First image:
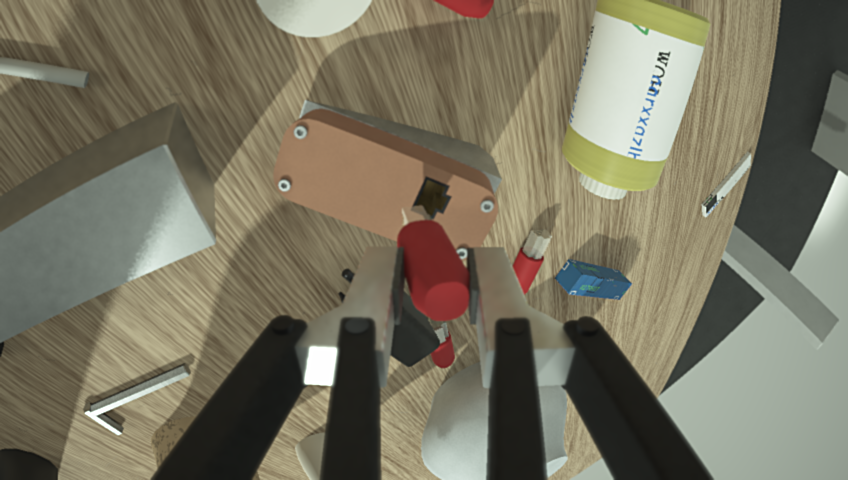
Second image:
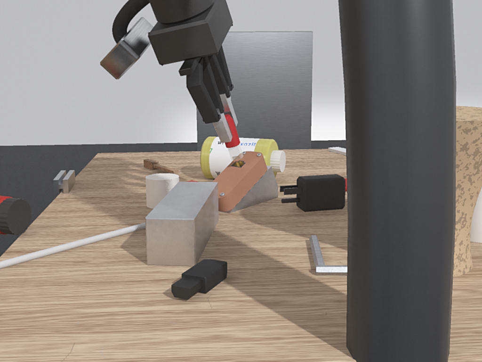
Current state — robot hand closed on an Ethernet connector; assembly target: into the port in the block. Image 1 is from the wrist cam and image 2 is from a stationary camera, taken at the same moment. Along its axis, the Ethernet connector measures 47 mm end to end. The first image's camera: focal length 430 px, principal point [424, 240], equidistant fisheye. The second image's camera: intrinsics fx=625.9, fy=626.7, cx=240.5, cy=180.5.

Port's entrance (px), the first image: [429, 198]
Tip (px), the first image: [412, 222]
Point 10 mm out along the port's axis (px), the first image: [429, 210]
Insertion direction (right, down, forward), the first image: [0.02, -0.48, 0.88]
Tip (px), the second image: [237, 158]
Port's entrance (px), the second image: [238, 164]
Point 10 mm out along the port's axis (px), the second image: [235, 156]
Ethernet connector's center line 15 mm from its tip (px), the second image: [233, 145]
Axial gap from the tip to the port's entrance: 11.0 mm
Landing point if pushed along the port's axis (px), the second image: [240, 167]
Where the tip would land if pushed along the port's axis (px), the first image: [414, 208]

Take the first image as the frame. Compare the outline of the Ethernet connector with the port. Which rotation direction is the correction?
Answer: Clockwise

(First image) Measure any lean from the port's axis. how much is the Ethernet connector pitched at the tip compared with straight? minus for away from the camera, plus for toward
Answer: -4°

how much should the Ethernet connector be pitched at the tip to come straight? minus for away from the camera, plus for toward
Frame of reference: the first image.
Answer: +4°

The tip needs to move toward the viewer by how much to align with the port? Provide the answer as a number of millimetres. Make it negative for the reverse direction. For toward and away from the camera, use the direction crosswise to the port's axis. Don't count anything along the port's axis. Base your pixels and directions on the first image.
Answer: 4.3

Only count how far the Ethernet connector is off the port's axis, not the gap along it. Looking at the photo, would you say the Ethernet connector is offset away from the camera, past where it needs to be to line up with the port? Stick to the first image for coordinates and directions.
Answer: Yes

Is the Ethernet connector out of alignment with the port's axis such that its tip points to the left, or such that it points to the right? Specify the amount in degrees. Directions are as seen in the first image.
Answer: Left, 12 degrees

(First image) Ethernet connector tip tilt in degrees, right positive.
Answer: -12

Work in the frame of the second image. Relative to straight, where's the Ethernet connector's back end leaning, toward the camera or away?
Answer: It's leaning away from the camera.

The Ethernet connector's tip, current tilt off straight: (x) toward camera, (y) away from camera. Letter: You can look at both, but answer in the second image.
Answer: x

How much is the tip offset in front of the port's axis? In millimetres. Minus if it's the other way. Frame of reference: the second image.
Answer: 6.6

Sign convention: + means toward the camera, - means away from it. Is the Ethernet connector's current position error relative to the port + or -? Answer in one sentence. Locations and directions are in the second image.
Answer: The error is +.
